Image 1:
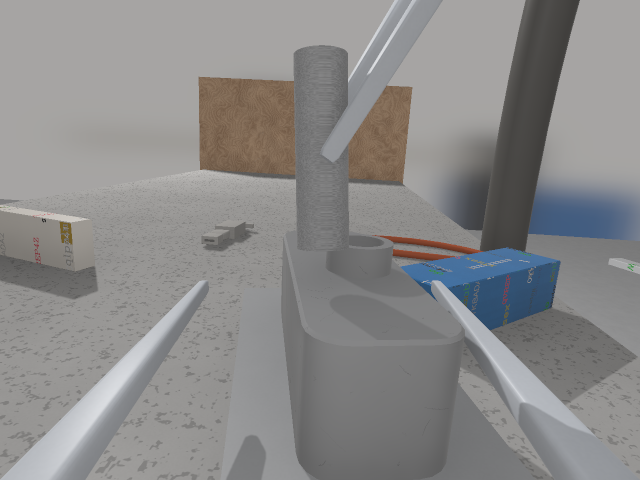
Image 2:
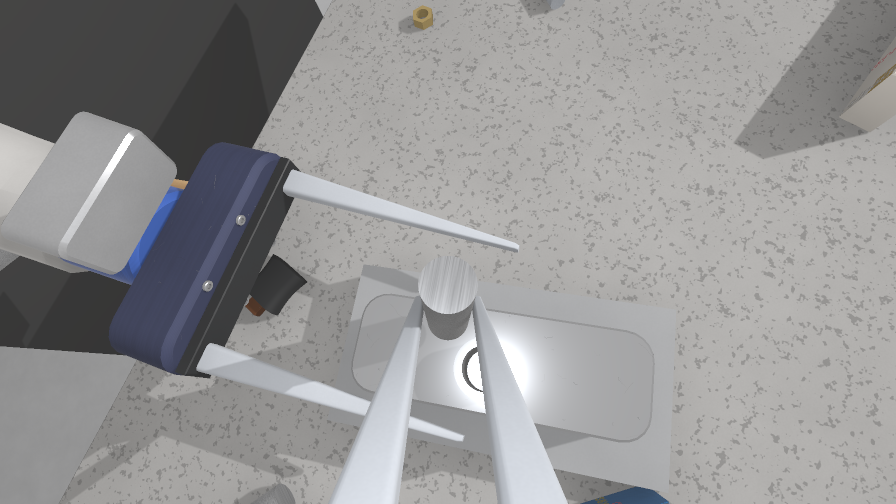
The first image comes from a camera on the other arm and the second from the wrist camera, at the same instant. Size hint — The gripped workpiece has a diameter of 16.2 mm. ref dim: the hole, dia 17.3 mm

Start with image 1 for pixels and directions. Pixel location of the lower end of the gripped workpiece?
(322, 247)
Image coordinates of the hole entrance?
(360, 240)
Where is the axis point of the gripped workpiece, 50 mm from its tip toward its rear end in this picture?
(320, 81)
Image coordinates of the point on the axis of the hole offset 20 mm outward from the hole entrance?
(364, 184)
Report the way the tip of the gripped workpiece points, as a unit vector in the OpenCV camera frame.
[0.01, 0.99, 0.11]
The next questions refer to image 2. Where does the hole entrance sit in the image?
(484, 368)
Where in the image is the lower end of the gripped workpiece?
(447, 319)
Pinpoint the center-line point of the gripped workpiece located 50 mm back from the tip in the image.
(447, 290)
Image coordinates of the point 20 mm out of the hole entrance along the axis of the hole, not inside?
(481, 366)
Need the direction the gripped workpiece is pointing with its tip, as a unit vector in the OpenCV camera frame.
[0.00, 0.31, 0.95]
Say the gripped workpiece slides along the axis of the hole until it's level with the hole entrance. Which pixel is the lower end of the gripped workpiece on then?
(448, 320)
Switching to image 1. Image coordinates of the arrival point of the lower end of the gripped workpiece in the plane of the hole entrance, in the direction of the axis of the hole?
(322, 252)
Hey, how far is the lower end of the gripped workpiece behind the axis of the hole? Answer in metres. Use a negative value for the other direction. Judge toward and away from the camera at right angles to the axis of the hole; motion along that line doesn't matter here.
-0.020
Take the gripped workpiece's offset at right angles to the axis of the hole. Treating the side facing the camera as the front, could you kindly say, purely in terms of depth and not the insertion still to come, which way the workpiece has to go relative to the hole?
Toward the back
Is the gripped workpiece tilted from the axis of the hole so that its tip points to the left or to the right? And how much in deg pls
right, 4.3 degrees
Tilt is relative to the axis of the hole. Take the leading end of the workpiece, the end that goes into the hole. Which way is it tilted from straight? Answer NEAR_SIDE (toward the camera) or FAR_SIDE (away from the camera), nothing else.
NEAR_SIDE
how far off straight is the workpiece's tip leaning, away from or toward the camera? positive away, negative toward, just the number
-6.6°
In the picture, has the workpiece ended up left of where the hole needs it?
Yes
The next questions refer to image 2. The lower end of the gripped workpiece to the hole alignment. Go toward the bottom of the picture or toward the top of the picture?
down
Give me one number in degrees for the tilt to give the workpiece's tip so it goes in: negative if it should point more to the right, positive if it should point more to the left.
-7.7°
